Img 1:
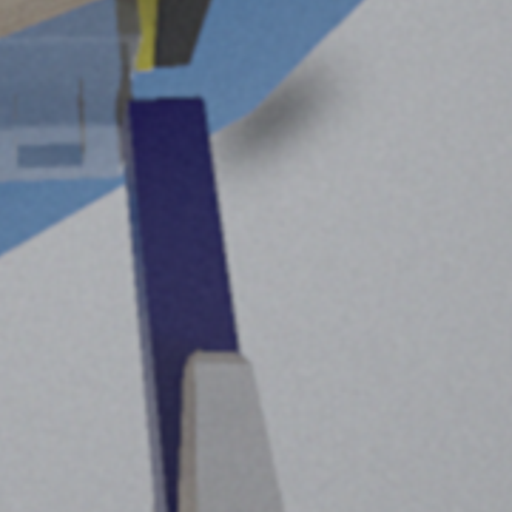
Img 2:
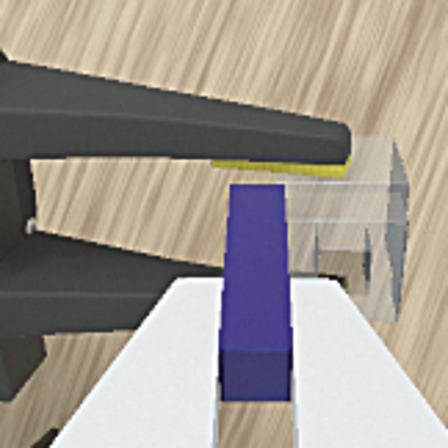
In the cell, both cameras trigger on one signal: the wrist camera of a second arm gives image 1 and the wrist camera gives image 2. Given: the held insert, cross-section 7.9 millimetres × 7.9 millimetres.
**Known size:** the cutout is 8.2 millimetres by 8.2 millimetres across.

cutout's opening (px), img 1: [50, 156]
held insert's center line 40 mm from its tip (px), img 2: [255, 371]
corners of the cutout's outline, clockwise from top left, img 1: [15, 145], [86, 142], [82, 166], [17, 168]
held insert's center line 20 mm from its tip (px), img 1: [182, 304]

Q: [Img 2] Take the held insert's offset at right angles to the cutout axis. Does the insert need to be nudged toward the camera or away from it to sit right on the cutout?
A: Away from it
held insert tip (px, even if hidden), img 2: [257, 206]
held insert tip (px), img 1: [160, 110]
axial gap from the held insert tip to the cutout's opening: 0 mm
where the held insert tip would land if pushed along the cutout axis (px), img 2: [257, 206]
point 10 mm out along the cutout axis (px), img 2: [349, 308]

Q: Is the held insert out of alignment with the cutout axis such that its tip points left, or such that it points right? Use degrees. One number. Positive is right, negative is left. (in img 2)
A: 0
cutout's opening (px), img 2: [344, 273]
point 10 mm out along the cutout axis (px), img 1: [54, 238]
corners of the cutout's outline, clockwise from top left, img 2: [319, 250], [372, 251], [368, 296], [316, 295]
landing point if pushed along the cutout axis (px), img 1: [160, 108]
